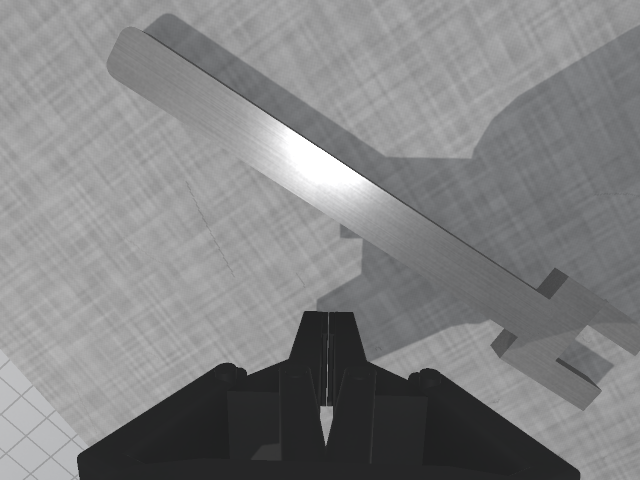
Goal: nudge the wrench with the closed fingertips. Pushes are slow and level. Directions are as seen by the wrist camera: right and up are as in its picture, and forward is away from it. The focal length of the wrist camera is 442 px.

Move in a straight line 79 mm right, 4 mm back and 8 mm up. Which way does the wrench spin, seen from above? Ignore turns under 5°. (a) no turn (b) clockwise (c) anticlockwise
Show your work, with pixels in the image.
The push goes from (327, 345) to (596, 322).
In the image, it goes mostly right.
The center of mass is at (406, 234).
The push's line passes below the center of mass.
Pushing right, below the center of mass, turns it counterclockwise.
Answer: c

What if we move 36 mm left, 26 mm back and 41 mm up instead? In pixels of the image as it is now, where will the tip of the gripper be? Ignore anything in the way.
(185, 202)

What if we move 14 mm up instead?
(329, 298)
